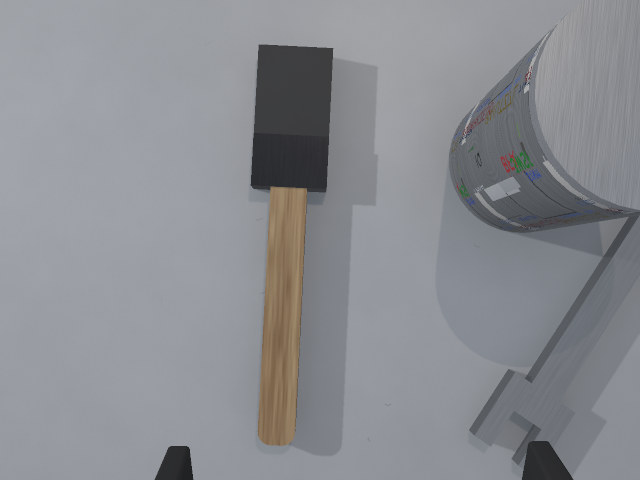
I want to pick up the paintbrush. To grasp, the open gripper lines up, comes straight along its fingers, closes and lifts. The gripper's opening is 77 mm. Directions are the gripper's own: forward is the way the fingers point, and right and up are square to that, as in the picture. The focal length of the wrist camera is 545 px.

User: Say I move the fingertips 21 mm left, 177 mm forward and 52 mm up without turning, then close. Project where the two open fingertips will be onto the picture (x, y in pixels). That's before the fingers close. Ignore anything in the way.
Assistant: (213, 121) and (368, 120)

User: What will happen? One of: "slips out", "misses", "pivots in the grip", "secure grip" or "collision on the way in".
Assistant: secure grip

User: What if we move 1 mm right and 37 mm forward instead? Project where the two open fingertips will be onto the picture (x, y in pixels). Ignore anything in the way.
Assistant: (221, 382) and (481, 379)
